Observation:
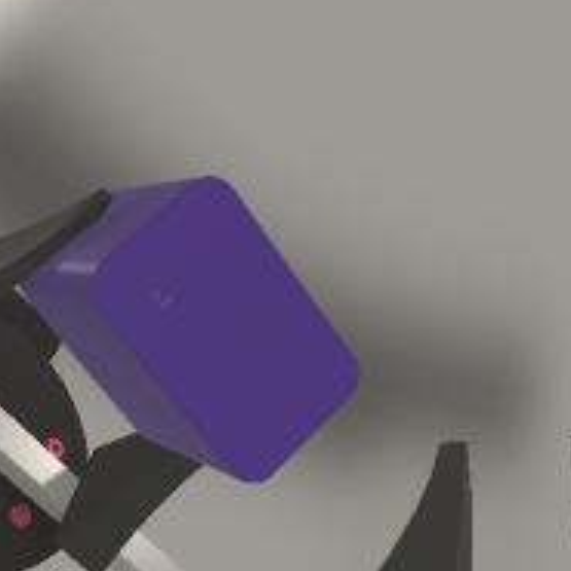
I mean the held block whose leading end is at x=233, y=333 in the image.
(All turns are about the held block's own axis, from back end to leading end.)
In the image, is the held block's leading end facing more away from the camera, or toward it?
toward
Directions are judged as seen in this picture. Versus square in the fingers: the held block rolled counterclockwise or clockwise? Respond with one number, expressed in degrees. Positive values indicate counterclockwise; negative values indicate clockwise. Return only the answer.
-6
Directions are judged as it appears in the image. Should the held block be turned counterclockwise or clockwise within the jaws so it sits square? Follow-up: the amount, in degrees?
6° counterclockwise
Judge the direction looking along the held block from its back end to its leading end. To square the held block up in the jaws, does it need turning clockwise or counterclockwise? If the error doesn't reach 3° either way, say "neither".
clockwise
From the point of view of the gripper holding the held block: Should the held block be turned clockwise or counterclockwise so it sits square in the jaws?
clockwise
